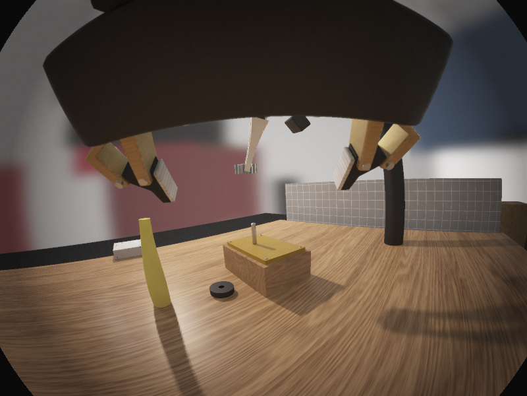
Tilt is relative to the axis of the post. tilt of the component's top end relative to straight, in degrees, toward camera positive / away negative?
+8.2°

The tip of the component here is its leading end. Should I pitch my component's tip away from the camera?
No.

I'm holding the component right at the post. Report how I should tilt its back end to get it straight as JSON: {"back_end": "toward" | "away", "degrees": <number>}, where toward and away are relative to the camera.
{"back_end": "away", "degrees": 8.2}

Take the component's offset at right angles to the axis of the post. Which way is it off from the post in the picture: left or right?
Left

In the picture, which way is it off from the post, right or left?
left

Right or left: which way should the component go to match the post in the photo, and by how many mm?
Right, 8 mm
